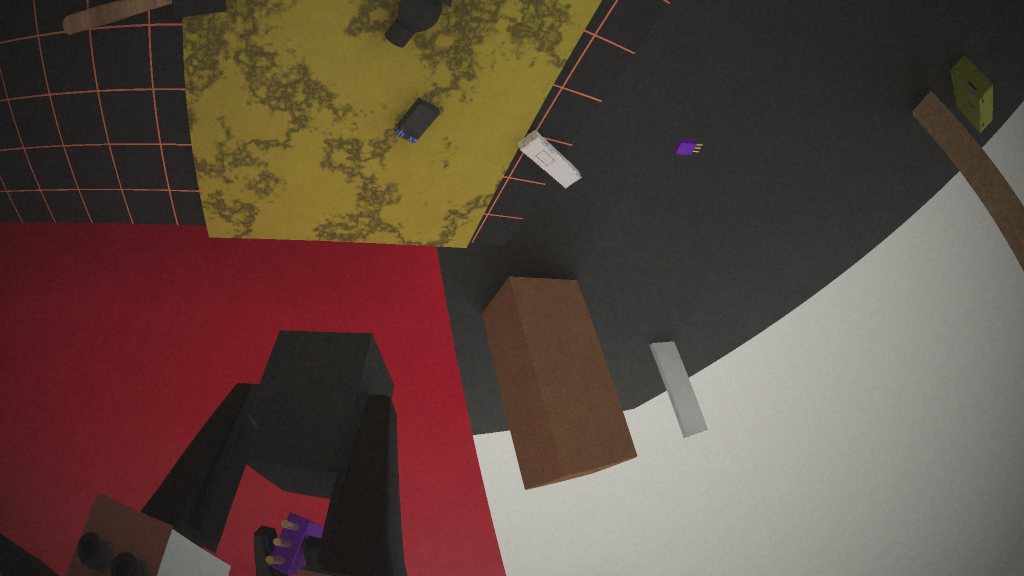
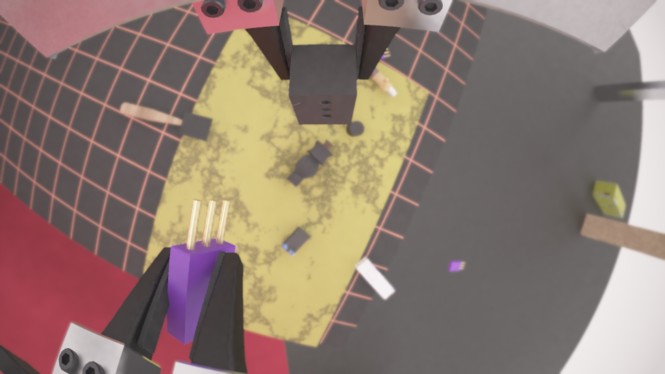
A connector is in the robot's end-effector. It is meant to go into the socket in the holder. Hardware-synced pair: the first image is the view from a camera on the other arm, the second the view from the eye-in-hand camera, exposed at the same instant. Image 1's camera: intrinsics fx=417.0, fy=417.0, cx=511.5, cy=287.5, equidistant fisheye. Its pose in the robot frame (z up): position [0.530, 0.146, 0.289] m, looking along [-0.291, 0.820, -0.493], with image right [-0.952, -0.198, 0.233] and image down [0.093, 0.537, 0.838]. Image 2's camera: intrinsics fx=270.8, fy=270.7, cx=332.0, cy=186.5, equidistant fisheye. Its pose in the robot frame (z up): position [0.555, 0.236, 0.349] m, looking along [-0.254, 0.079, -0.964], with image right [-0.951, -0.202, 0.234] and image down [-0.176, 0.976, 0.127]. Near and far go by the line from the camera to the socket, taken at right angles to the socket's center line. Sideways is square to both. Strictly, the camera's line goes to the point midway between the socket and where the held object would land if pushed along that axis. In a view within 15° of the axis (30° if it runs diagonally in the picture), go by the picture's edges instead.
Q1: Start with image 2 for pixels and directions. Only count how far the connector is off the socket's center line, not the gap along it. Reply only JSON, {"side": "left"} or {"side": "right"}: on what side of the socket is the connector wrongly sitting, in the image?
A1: {"side": "left"}

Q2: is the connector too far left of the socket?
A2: yes

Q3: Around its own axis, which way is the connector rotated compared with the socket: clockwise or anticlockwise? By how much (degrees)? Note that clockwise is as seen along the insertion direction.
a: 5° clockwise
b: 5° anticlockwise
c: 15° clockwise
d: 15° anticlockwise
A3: d

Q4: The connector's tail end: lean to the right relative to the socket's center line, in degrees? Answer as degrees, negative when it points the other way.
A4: -11

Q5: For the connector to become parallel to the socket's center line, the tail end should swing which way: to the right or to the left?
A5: right

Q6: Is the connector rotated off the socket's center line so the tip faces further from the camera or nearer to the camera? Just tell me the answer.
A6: nearer

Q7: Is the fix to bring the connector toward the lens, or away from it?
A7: Away from the lens, 12 mm.

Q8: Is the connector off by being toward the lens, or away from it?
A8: Toward the lens, 12 mm.

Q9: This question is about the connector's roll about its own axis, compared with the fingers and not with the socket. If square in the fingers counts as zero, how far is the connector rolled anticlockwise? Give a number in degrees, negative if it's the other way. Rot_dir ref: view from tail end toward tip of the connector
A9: +16
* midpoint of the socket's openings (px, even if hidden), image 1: (341, 443)
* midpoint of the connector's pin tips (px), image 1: (277, 541)
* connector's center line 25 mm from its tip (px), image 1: (301, 545)
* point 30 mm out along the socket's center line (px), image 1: (384, 492)
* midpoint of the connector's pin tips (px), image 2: (213, 200)
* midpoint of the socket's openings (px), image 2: (326, 110)
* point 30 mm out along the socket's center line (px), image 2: (325, 215)
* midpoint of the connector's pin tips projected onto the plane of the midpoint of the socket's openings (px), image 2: (223, 87)
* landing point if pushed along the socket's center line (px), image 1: (210, 510)
